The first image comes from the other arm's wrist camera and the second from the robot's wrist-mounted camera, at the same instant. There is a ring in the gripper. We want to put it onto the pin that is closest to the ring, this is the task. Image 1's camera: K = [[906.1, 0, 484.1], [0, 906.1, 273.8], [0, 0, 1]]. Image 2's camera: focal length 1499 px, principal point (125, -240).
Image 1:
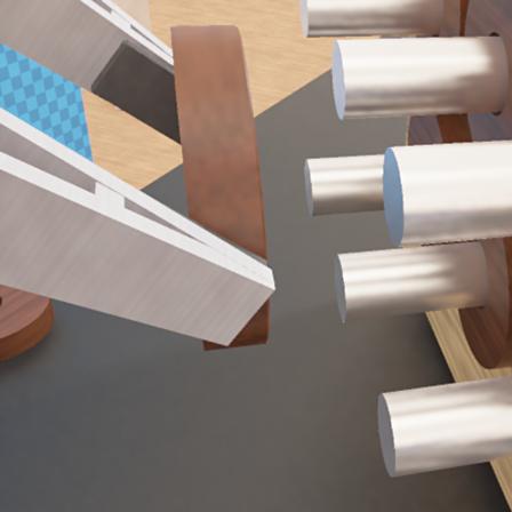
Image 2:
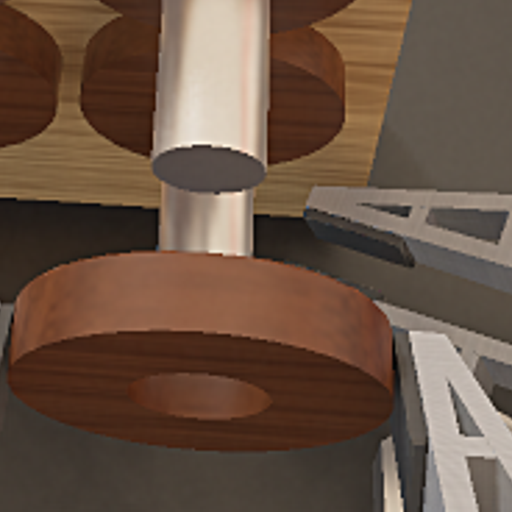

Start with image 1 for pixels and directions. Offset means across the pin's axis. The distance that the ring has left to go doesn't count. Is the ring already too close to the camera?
Yes
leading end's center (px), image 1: (251, 187)
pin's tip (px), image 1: (392, 197)
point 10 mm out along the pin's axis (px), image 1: (326, 202)
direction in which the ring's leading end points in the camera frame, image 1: [0.95, -0.10, 0.29]
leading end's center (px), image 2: (201, 322)
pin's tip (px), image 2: (208, 170)
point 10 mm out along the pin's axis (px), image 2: (205, 245)
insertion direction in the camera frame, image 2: [0.08, -0.77, 0.63]
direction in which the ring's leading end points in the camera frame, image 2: [0.08, -0.77, 0.63]
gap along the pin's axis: 20.6 mm
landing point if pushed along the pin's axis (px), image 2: (209, 159)
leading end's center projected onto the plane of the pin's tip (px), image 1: (393, 177)
